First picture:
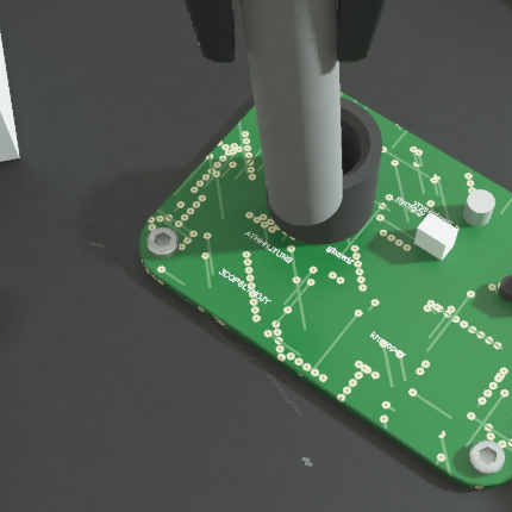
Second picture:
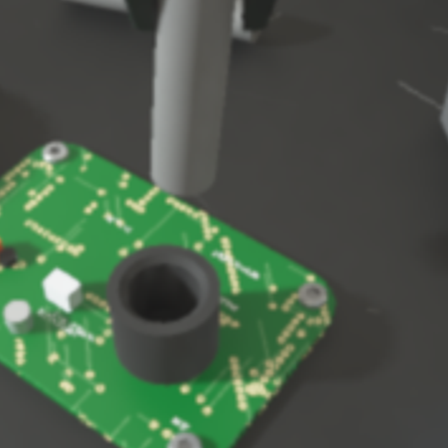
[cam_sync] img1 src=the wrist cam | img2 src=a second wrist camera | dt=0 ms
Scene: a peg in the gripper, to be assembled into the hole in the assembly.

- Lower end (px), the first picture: (305, 194)
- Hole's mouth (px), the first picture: (323, 142)
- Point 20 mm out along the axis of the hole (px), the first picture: (328, 53)
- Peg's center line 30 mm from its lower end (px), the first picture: (292, 43)
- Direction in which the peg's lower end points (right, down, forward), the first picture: [0.07, 0.37, 0.93]
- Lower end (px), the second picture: (183, 172)
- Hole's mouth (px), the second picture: (163, 288)
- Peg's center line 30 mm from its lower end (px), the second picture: (194, 27)
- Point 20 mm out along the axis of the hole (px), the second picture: (158, 205)
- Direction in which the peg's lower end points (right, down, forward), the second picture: [-0.07, 0.56, 0.82]
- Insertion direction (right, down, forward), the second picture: [0.00, 0.57, 0.82]
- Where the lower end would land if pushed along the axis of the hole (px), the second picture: (184, 213)
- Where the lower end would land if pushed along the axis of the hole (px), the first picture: (304, 232)

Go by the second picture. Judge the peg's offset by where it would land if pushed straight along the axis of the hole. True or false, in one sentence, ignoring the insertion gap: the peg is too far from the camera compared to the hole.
True, it is too far from the camera.

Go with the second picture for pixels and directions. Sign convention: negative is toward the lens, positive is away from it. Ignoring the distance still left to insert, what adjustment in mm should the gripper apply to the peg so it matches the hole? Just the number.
-16.6

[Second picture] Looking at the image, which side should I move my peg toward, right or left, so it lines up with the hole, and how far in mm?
Left, 4.0 mm
